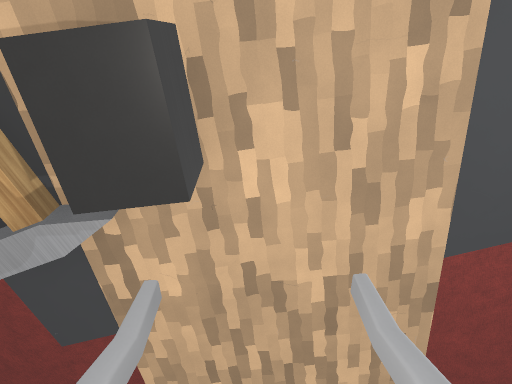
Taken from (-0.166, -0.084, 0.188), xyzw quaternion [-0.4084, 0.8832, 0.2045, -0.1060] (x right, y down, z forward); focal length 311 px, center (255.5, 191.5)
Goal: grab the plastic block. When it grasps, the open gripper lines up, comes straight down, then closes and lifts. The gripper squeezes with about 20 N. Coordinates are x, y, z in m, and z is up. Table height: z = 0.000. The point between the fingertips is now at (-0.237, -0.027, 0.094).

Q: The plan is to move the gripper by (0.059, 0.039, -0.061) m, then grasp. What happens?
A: It's held firmly, and lifts cleanly.

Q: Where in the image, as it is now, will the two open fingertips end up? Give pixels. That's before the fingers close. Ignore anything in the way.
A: (59, 182) and (200, 178)

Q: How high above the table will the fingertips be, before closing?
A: 0.033 m

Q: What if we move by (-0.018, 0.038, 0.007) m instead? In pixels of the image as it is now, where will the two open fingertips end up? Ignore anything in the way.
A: (127, 368) and (304, 363)

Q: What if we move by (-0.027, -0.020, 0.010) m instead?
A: (241, 324) and (441, 317)

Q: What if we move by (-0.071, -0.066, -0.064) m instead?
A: (349, 224) and (475, 221)

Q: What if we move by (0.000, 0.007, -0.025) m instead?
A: (163, 259) and (323, 254)
